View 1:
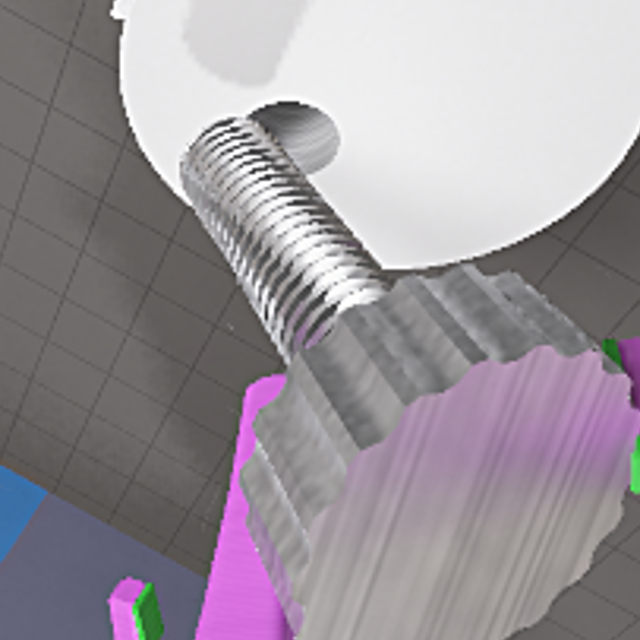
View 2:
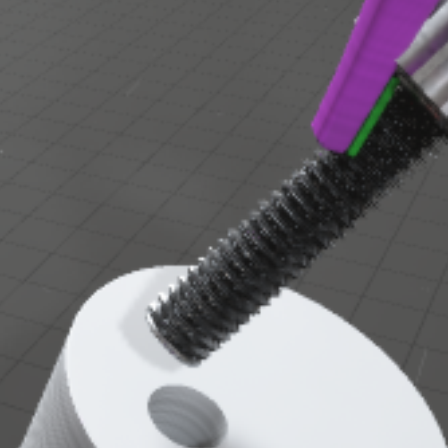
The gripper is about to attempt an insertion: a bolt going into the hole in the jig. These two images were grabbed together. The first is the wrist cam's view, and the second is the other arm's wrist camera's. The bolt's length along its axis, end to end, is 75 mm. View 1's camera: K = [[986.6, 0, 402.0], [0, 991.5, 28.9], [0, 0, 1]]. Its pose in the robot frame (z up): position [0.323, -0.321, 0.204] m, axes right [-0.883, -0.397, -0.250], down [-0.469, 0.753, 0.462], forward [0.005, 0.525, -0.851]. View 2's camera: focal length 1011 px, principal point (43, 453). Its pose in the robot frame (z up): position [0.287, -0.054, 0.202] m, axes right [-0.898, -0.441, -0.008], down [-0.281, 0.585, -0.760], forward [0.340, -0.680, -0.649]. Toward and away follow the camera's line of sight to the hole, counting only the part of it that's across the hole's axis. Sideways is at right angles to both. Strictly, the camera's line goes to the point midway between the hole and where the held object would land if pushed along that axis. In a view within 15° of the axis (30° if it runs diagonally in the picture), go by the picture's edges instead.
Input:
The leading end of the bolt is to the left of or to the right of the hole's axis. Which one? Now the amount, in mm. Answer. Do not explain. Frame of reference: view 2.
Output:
10.5 mm left
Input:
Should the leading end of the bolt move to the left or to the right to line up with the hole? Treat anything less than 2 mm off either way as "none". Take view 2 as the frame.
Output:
Right
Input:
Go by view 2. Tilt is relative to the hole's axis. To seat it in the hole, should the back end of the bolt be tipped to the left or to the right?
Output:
left
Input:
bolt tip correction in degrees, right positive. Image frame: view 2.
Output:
19
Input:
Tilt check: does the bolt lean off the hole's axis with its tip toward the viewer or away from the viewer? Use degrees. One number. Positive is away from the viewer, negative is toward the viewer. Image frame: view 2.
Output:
-21
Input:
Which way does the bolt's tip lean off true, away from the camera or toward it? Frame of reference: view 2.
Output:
Toward
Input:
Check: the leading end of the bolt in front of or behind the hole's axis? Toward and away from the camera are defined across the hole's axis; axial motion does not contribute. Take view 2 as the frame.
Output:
Behind
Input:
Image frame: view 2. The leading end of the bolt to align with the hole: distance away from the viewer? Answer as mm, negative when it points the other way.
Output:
-3.7
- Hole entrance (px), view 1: (288, 140)
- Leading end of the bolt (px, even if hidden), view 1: (227, 161)
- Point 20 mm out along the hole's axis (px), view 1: (283, 229)
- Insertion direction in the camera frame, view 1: [-0.05, -0.59, 0.81]
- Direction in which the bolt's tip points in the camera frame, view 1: [-0.46, -0.34, 0.82]
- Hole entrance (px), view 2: (188, 416)
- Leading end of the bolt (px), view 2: (170, 339)
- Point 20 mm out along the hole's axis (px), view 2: (229, 346)
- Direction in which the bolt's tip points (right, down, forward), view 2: [-0.67, 0.61, 0.43]
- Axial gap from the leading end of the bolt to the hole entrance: 12.2 mm
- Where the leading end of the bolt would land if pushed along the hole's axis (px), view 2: (148, 381)
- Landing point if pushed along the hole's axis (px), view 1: (234, 109)
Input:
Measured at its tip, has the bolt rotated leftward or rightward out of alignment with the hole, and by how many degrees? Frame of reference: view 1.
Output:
Leftward, 23°
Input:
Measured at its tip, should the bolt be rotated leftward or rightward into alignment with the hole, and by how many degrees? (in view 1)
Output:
Rightward, 23°
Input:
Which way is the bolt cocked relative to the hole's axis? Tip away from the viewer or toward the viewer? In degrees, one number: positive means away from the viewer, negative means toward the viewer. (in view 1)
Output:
17
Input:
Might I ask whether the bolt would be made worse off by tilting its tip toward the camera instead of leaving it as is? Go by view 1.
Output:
No
